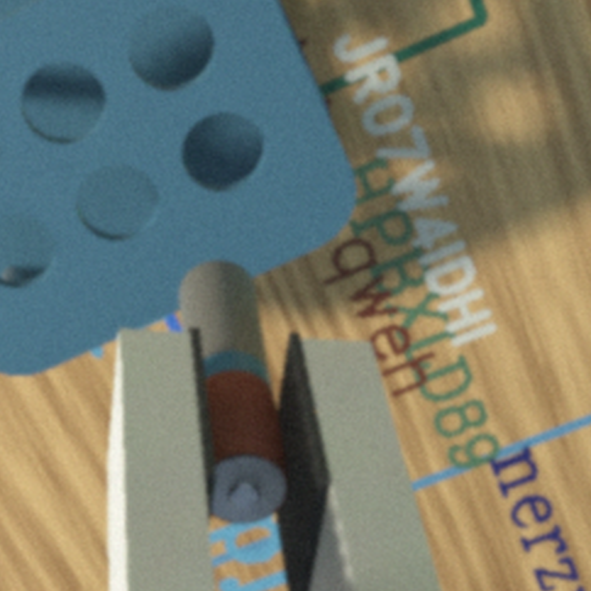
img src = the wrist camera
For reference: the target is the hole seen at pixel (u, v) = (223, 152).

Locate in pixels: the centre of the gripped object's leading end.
(217, 292)
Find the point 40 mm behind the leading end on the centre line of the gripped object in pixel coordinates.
(240, 468)
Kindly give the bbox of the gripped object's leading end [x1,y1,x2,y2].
[180, 260, 253, 323]
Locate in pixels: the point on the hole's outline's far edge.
(230, 191)
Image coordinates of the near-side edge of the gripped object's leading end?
(211, 260)
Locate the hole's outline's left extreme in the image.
(182, 160)
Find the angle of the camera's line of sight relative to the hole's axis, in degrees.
21°
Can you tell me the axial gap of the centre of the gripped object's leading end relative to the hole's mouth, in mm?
19.8 mm
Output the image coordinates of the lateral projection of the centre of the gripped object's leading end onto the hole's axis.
(234, 206)
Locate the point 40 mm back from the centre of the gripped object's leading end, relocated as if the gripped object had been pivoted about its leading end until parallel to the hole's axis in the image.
(241, 447)
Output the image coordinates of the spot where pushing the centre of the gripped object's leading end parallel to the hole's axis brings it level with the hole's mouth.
(208, 233)
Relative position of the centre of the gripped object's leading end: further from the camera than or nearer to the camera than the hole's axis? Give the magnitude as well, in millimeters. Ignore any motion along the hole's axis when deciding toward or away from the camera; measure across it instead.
further, 12.0 mm
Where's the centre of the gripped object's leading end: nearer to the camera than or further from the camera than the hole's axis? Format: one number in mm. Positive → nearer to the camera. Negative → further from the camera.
-12.0
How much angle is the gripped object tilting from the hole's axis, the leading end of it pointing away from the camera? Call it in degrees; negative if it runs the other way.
-4
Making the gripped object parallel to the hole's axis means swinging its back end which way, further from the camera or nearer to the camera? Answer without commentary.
nearer
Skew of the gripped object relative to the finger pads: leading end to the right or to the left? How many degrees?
0°
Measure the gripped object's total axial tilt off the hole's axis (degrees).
4°
